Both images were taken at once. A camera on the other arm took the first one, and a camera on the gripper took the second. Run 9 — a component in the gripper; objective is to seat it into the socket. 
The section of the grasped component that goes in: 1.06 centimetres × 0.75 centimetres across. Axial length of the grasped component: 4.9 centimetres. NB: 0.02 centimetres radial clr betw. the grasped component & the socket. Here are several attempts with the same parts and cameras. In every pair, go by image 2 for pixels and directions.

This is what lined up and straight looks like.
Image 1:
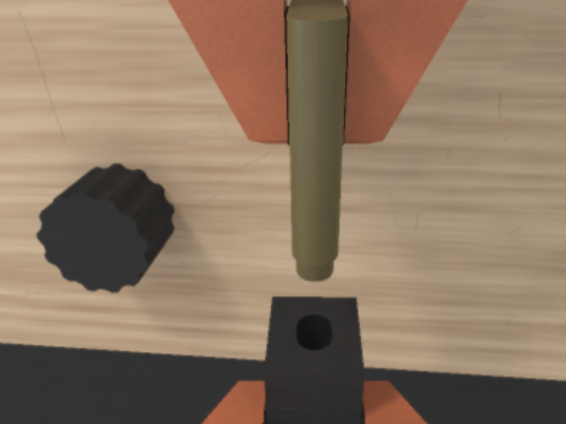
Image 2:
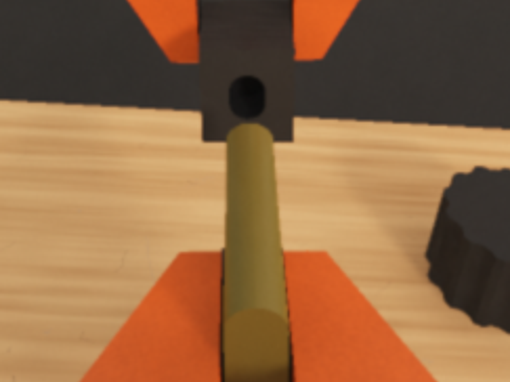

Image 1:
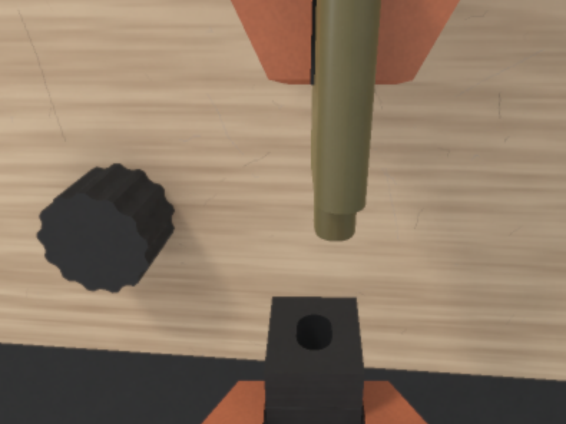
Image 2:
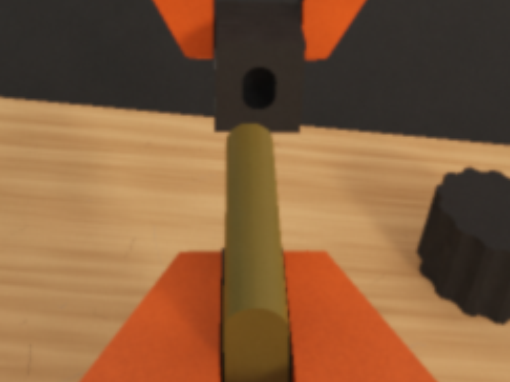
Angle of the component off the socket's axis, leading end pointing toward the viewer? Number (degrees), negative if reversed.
3

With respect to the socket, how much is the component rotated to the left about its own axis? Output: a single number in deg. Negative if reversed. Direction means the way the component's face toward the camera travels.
3

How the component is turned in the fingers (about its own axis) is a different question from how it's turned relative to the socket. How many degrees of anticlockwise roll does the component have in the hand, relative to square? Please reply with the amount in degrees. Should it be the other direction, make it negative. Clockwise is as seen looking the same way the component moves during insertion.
0
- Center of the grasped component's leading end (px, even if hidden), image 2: [249, 149]
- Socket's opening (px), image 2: [259, 88]
